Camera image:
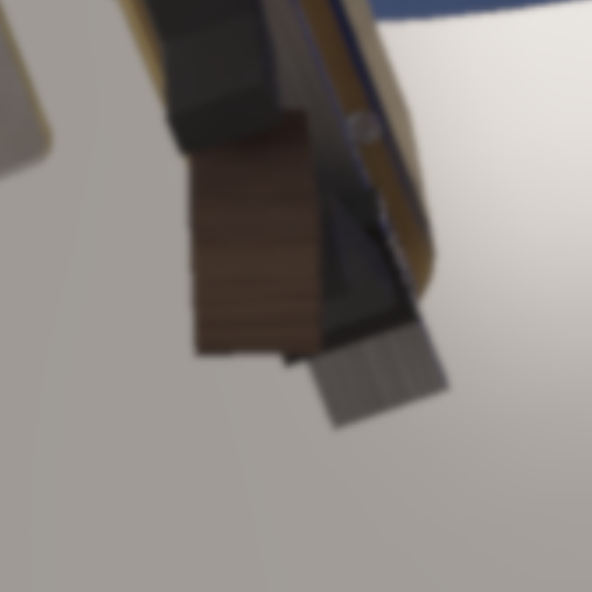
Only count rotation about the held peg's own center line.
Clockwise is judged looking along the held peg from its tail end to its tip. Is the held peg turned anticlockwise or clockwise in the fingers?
anticlockwise
